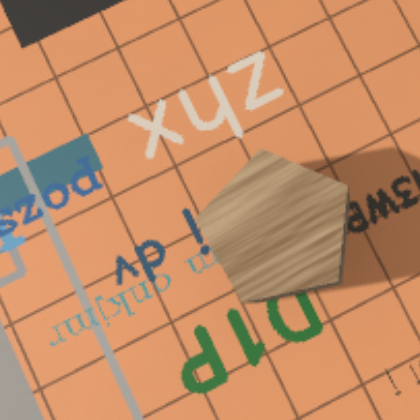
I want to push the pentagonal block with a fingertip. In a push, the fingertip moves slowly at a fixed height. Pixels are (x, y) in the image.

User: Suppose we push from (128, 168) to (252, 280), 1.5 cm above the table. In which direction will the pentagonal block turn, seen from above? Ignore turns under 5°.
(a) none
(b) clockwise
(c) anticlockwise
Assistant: c
